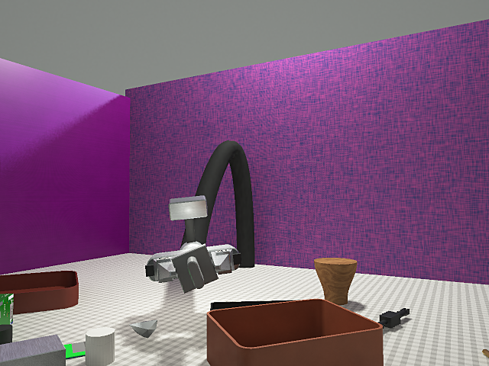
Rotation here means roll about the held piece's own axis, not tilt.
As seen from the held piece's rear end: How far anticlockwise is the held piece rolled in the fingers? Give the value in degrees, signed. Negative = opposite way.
-15
